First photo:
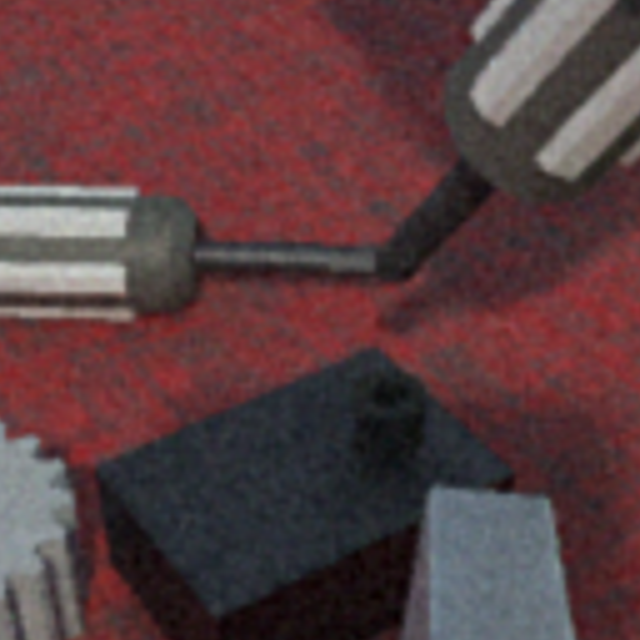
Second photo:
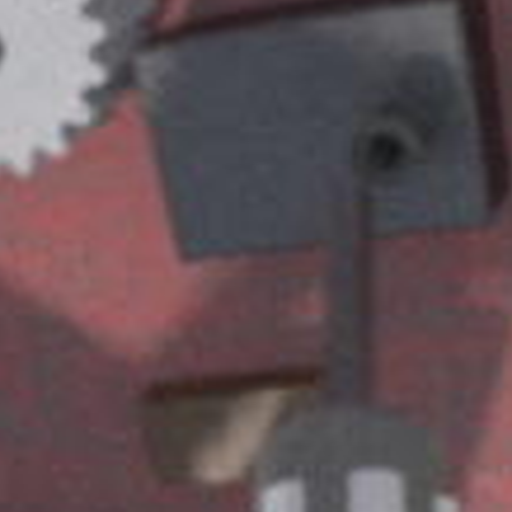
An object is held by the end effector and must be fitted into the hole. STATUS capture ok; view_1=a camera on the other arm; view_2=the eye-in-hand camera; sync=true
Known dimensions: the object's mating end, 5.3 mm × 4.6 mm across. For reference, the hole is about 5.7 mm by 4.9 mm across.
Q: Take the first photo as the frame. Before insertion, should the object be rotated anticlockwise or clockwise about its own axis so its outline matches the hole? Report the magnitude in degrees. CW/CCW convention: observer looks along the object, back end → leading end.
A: Unclear from this view: probably between 12 degrees clockwise and 16 degrees anticlockwise. A closer look or another angle would help.

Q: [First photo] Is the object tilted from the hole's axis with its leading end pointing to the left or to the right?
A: Left

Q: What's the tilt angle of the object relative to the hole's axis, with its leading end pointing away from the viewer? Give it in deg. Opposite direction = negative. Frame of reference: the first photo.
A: 26
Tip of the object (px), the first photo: (390, 268)
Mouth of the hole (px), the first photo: (388, 394)
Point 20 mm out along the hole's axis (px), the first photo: (389, 266)
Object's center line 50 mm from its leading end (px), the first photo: (598, 44)
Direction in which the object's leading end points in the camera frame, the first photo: [-0.38, 0.36, 0.85]
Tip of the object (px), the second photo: (350, 193)
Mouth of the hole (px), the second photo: (384, 152)
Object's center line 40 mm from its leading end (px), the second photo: (349, 503)
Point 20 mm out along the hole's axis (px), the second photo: (343, 203)
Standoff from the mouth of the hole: 18.9 mm
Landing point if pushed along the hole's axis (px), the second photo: (389, 146)
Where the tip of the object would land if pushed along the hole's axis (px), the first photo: (389, 389)
